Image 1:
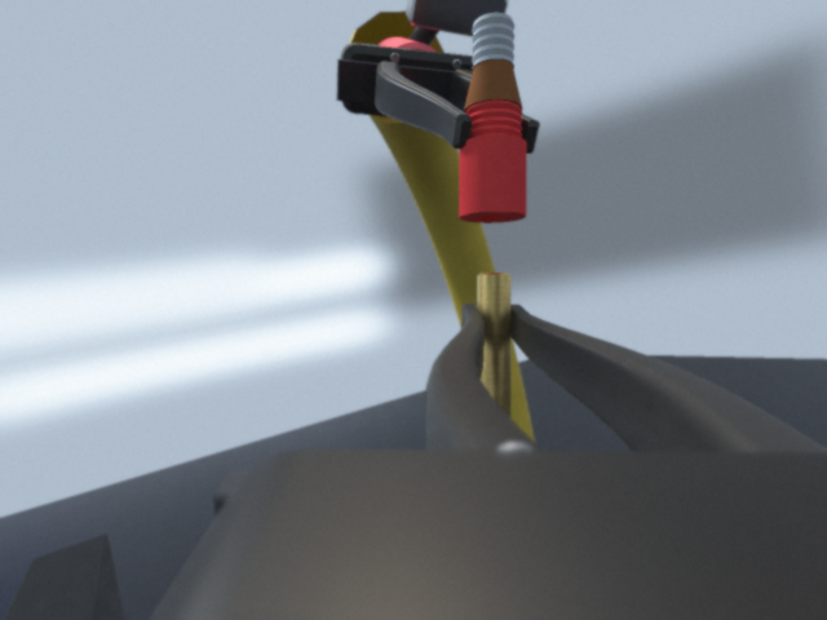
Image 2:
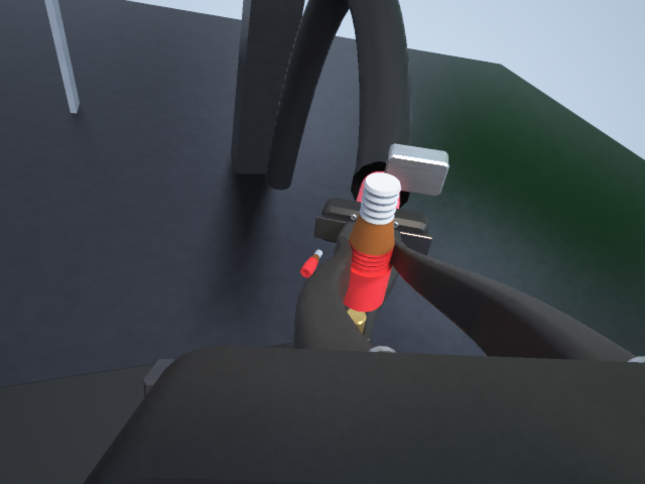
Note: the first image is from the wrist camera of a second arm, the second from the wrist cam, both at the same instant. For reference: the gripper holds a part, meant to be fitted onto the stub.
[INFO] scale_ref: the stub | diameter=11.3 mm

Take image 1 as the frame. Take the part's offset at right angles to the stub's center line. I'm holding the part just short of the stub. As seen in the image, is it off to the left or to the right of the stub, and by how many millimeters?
To the left, 0.7 mm
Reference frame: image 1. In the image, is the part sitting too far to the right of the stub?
No
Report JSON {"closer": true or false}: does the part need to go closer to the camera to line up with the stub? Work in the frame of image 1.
{"closer": true}
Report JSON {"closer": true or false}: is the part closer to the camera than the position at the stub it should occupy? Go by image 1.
{"closer": false}
